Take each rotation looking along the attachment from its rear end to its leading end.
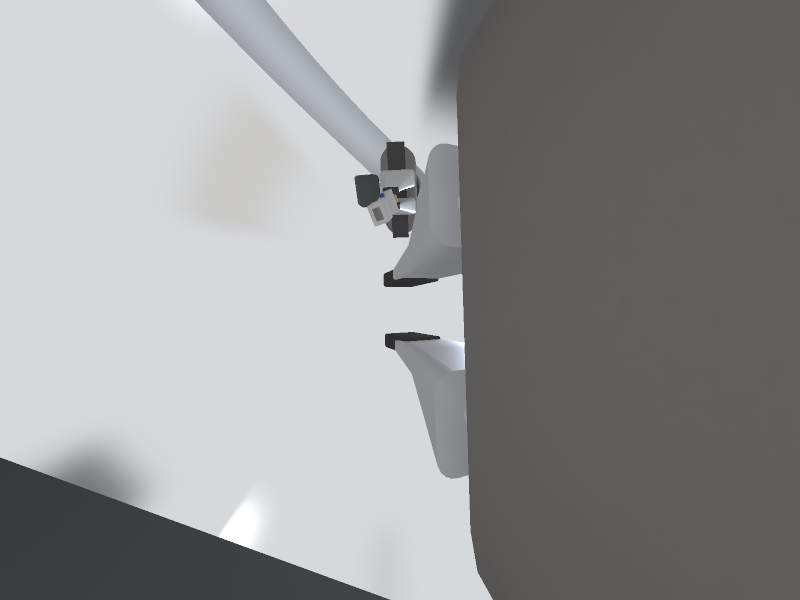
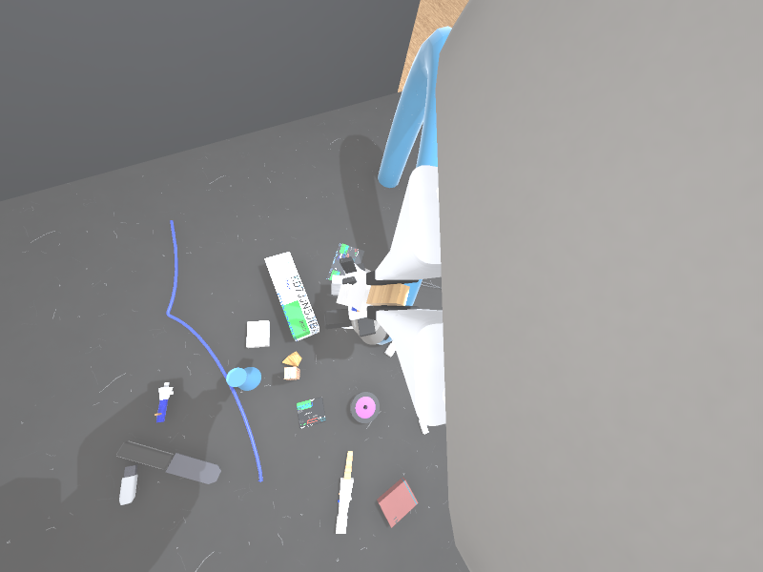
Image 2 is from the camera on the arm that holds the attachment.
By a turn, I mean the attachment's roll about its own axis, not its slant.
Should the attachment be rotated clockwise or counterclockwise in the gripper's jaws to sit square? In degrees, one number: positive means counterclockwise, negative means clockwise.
+17
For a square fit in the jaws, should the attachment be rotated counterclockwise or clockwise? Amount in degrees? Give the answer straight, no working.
17° counterclockwise
